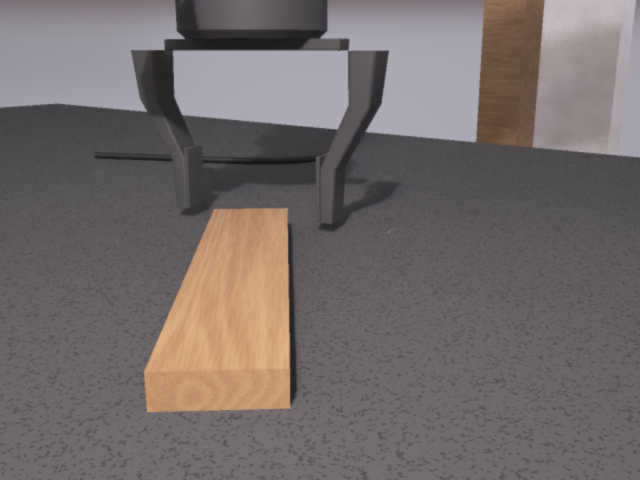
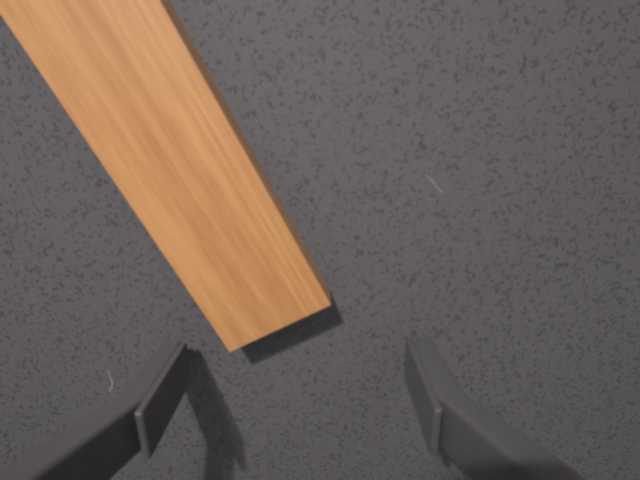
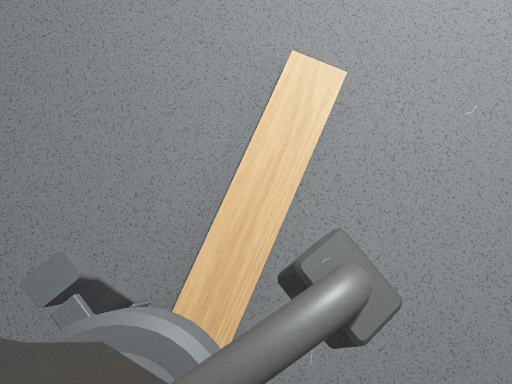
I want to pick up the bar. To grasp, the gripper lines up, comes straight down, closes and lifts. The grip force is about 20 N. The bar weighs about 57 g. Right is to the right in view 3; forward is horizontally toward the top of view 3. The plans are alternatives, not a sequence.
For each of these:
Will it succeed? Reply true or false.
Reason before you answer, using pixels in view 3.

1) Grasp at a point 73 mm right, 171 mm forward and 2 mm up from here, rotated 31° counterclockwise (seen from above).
Open fingertips: [241, 77] and [354, 115]
Their height above the table: 8 mm
Way in: clear.
The fingers overlap it by 4 mm from their tips.
Width at the pads: 40 mm
Once gripped, the pads press on it head-on.
Weight: about 57 g
Center of mass: [261, 194], 71 mm horizontally from the middle of where it's gripped
The pads can hold that.
Answer: true

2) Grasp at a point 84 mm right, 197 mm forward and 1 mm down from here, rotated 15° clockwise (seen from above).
Open fingertips: [286, 15] and [337, 112]
Their height above the table: 5 mm
Way in: a finger hits the bar at [328, 114].
Answer: false

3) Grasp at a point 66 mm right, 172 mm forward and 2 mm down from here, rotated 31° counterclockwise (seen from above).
Open fingertips: [230, 78] and [341, 115]
Their height above the table: 4 mm
Way in: clear.
The fingers overlap it by 8 mm from their tips.
Width at the pads: 38 mm
Once gripped, the pads press on it head-on.
Weight: about 57 g
Center of mass: [261, 194], 70 mm horizontally from the middle of where it's gripped
The pads can hold that.
Answer: true

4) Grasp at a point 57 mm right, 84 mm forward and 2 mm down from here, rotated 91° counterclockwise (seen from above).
Open fingertips: [226, 266] and [320, 185]
Their height above the table: 4 mm
Way in: a finger hits the bar at [231, 277].
Answer: false
